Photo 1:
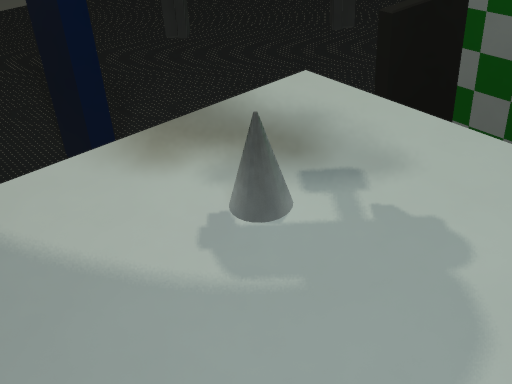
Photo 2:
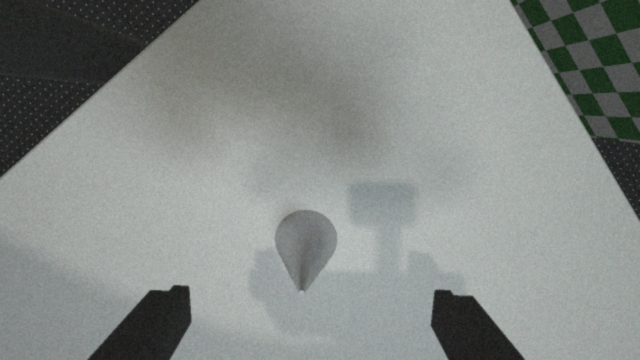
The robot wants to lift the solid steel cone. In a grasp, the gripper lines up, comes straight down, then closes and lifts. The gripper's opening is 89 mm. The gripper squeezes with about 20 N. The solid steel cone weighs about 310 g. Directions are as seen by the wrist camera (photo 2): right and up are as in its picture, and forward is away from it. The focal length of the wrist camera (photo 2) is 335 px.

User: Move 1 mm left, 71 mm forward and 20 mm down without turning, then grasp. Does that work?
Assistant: No.

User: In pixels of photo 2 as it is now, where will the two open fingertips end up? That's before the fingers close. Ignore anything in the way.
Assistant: [237, 293] and [390, 296]

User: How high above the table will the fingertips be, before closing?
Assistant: 51 mm

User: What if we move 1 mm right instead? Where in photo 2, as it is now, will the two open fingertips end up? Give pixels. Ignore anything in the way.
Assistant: [193, 304] and [434, 307]

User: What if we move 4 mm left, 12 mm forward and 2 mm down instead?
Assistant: [192, 297] and [412, 301]

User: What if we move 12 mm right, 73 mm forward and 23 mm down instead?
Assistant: [259, 298] and [410, 300]

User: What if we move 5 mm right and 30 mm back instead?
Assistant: [169, 343] and [485, 347]
